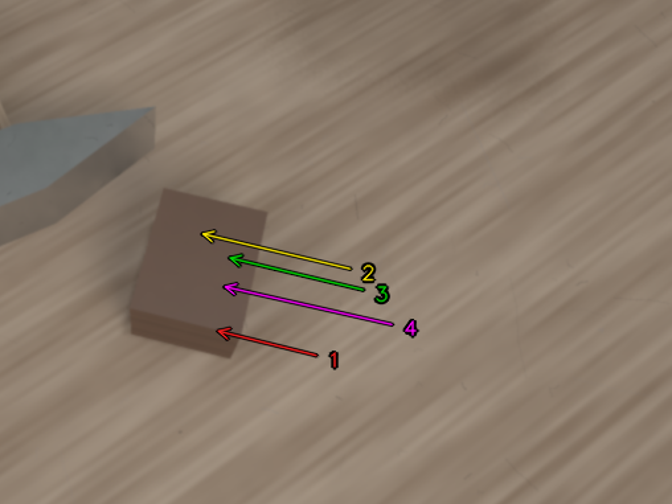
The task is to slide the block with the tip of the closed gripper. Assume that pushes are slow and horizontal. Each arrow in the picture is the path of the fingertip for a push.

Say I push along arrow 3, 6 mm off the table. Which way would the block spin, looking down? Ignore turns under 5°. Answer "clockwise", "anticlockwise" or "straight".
anticlockwise
